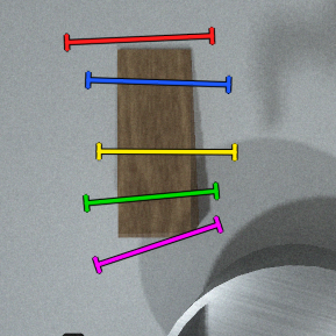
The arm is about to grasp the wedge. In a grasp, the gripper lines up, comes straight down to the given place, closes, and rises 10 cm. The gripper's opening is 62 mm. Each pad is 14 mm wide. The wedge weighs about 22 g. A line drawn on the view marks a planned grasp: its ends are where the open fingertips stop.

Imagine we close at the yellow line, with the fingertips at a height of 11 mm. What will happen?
It's held firmly, and lifts cleanly.
